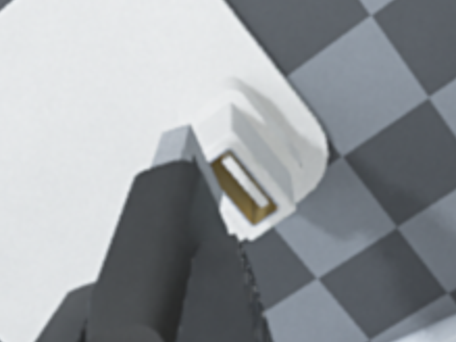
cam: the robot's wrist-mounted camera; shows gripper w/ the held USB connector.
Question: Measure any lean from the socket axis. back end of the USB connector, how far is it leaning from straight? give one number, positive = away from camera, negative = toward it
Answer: +5°
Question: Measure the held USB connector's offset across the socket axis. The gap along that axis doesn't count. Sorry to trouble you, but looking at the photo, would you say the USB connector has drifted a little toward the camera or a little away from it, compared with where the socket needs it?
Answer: toward
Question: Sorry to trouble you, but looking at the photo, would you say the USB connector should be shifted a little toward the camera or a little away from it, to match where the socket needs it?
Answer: away
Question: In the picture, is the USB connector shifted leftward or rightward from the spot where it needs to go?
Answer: It's shifted leftward.
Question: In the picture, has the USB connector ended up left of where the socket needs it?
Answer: Yes
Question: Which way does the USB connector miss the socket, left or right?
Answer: left
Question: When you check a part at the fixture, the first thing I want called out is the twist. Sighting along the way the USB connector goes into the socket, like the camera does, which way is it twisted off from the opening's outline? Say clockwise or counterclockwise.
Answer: clockwise
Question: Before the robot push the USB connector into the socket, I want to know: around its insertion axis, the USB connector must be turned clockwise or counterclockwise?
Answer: Counterclockwise
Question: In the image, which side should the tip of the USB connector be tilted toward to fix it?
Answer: Left
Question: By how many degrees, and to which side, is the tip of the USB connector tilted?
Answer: 5° to the right
